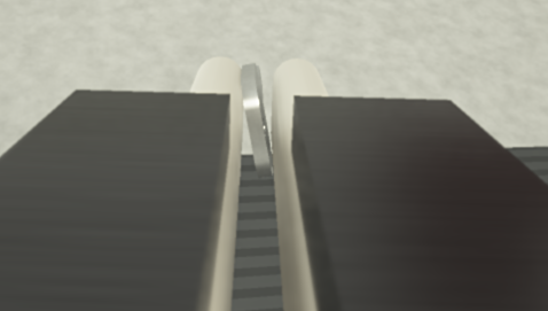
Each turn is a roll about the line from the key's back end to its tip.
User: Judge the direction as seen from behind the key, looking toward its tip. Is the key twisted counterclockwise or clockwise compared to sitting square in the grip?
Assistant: counterclockwise
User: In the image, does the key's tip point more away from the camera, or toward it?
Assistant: away
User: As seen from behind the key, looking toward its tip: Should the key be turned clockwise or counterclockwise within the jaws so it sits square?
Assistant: clockwise
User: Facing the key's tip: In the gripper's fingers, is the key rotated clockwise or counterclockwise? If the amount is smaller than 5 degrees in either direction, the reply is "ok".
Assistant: clockwise
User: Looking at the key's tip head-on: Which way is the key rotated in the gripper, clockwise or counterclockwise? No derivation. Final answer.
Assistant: clockwise
